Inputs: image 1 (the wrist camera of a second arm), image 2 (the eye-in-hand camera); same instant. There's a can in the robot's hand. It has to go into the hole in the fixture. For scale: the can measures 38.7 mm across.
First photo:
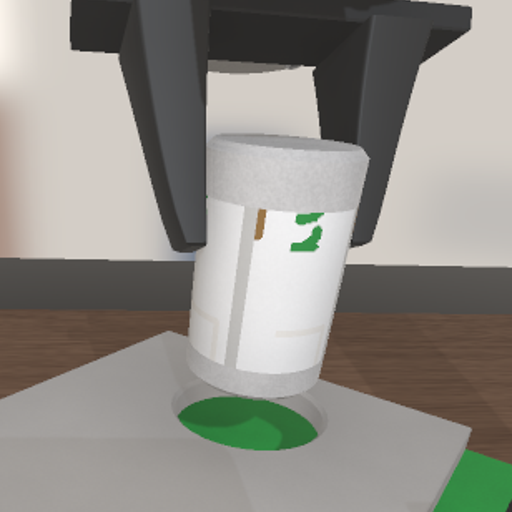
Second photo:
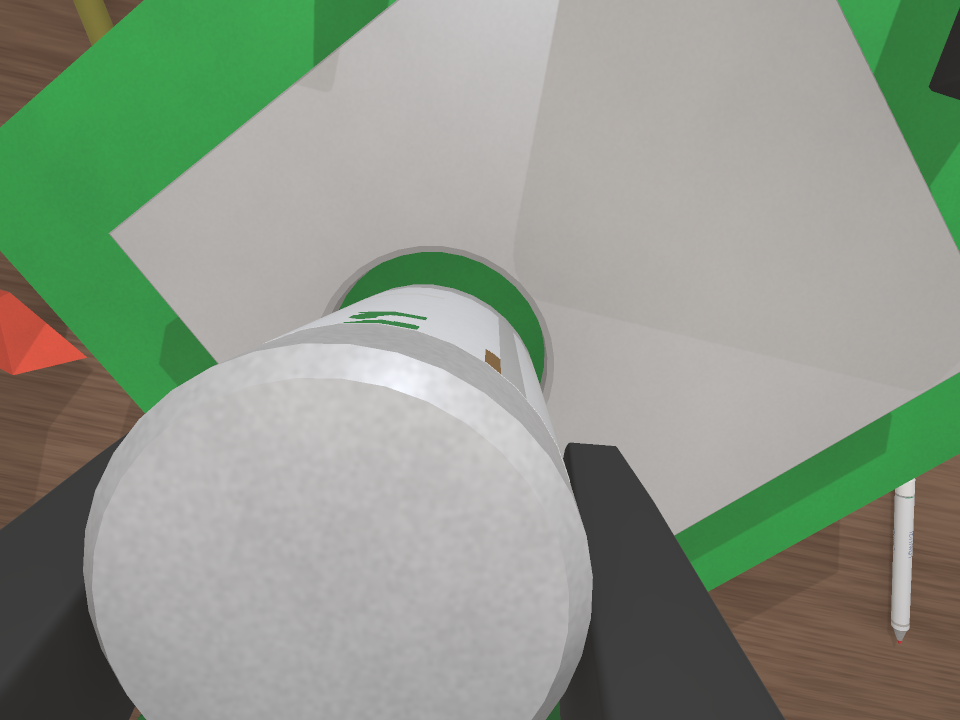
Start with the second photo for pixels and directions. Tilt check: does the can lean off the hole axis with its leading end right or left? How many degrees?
1° right
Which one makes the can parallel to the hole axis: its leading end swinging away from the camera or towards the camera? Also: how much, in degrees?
4° towards
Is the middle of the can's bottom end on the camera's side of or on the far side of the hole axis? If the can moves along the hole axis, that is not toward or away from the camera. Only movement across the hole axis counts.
Far side
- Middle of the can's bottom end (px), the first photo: (251, 368)
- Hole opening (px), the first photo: (248, 407)
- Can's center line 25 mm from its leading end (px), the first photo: (263, 288)
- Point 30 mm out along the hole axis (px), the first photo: (259, 313)
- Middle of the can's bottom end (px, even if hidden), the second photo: (426, 394)
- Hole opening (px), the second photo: (433, 367)
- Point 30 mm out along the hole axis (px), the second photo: (413, 425)
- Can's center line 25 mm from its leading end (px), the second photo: (405, 441)
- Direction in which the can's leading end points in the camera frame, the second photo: [0.01, -0.19, 0.98]
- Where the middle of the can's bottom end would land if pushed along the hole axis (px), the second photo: (433, 374)
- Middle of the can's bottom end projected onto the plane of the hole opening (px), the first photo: (246, 405)
